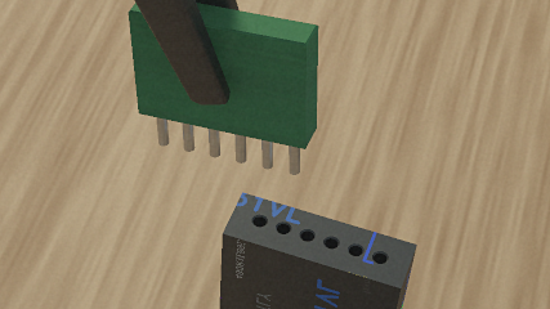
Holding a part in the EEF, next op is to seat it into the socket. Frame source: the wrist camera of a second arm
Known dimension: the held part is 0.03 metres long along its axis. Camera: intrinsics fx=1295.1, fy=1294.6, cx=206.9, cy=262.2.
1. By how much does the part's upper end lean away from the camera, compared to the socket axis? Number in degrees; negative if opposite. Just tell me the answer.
8
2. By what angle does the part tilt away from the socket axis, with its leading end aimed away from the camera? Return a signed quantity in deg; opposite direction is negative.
-8
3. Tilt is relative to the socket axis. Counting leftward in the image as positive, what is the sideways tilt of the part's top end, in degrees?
4°
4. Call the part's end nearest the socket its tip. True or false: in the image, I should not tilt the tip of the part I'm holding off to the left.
False
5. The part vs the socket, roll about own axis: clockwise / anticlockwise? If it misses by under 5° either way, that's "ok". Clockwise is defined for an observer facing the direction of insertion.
ok
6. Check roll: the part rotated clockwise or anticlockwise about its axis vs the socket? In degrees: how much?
Clockwise, 1°
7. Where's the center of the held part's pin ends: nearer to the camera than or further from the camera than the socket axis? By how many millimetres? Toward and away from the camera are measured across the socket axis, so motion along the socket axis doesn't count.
Nearer, 5 mm
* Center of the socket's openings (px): (319,239)
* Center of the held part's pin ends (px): (228,156)
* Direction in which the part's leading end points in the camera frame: [0.04, 0.72, 0.70]
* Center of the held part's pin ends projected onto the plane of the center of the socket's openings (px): (224,251)
